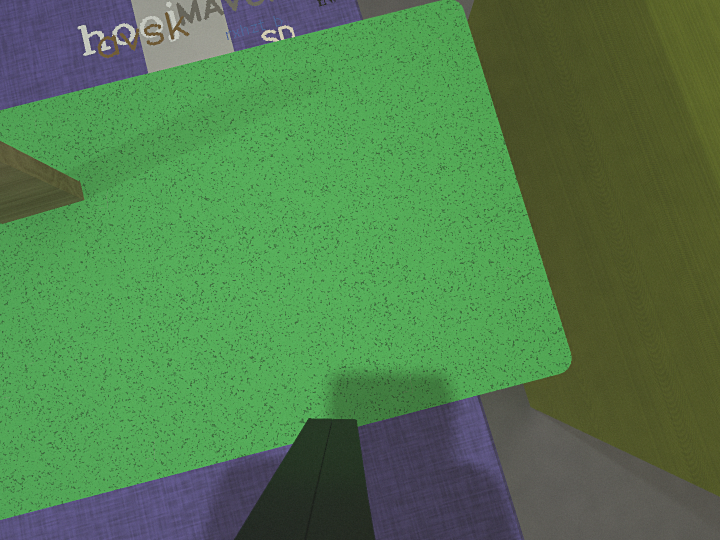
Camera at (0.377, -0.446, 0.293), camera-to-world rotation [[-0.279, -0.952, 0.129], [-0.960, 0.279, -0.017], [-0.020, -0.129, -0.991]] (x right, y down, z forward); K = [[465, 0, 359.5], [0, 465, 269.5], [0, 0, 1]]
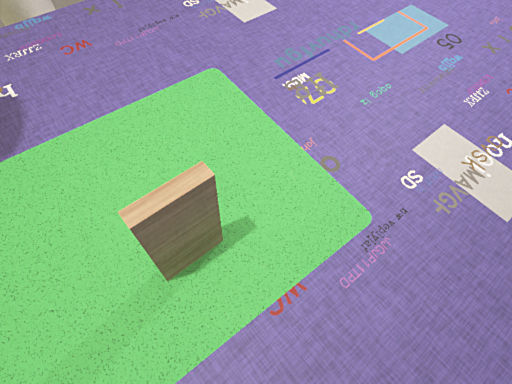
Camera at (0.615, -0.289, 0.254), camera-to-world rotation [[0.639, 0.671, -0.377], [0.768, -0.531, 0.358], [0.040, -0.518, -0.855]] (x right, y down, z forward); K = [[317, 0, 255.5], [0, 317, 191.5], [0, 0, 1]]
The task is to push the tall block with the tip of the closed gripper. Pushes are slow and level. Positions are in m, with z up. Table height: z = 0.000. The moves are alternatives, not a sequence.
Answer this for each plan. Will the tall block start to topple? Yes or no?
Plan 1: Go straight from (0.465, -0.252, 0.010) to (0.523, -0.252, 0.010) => No
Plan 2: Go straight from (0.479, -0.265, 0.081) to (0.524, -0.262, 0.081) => Yes
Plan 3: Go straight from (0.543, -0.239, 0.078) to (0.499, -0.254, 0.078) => Yes
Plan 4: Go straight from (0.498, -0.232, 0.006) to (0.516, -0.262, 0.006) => No
